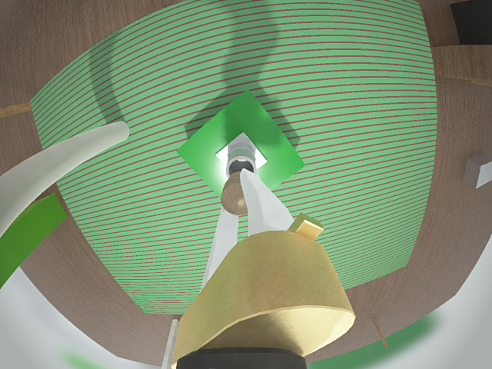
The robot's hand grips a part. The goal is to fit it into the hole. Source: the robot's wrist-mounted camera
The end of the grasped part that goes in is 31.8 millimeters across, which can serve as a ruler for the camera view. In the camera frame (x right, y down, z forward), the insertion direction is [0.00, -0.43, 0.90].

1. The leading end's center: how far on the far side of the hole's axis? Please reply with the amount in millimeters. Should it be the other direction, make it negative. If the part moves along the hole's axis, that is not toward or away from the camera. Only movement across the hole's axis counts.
-0.8
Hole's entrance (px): [241, 171]
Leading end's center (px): [239, 181]
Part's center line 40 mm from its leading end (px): [238, 198]
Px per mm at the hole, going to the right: 0.8
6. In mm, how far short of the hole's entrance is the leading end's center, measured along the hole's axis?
Unclear at this size: probably 29 to 56 mm. A closer look would help.
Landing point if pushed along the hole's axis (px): [239, 170]
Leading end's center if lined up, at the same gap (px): [241, 182]
